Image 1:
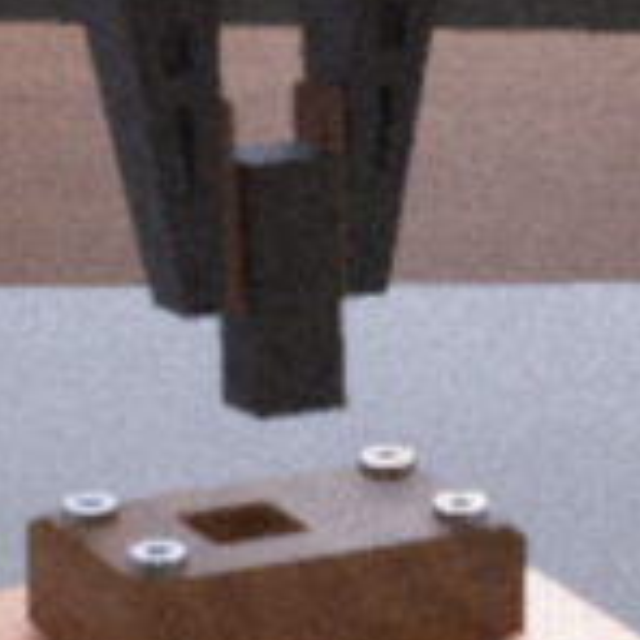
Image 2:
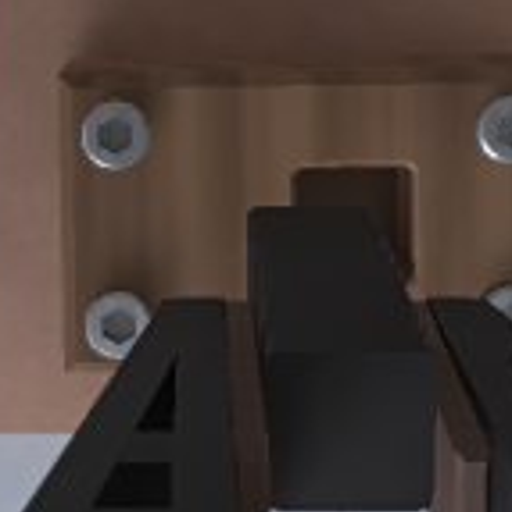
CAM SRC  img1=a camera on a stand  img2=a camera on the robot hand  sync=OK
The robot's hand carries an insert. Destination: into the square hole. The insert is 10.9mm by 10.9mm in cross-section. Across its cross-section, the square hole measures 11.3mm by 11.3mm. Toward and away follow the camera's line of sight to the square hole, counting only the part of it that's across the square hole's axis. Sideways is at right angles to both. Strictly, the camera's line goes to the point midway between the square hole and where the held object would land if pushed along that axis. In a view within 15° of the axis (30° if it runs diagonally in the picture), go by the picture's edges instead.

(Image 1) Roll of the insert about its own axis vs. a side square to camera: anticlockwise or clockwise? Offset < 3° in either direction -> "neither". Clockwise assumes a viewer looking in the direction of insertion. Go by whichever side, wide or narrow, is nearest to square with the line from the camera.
anticlockwise
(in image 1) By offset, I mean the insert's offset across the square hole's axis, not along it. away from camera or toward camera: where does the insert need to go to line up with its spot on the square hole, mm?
toward camera, 3 mm
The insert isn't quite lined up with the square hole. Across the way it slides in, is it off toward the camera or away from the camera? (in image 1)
away
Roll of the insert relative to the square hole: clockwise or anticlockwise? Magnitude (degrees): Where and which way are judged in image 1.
1° clockwise
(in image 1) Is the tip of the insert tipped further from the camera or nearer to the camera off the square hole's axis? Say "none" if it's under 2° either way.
nearer
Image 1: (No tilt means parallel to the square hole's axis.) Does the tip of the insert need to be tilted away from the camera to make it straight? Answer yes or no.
yes
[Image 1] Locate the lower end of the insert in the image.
(284, 405)
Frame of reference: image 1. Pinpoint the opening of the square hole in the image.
(242, 523)
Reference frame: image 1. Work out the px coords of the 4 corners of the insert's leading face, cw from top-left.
(219, 403), (307, 390), (350, 408), (260, 421)
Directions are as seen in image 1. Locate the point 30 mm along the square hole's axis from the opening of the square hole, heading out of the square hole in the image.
(241, 262)
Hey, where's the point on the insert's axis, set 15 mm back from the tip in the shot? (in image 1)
(279, 272)
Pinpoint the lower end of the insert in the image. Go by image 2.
(310, 268)
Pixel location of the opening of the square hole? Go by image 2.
(355, 225)
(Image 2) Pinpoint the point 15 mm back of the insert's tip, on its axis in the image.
(328, 342)
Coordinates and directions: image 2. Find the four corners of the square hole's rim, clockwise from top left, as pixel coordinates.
(294, 167), (414, 166), (415, 283), (295, 285)
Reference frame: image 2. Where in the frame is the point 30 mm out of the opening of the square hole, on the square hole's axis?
(408, 326)
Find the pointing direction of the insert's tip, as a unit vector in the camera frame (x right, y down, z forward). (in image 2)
[0.00, -0.15, 0.99]
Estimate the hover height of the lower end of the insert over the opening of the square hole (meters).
0.013
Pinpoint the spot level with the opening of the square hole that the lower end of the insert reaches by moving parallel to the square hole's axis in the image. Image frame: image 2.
(298, 231)
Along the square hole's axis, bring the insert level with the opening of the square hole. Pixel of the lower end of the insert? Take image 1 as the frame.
(284, 514)
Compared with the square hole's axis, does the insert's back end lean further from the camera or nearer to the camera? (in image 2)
further
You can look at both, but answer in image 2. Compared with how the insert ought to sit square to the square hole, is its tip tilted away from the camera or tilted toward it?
Toward it
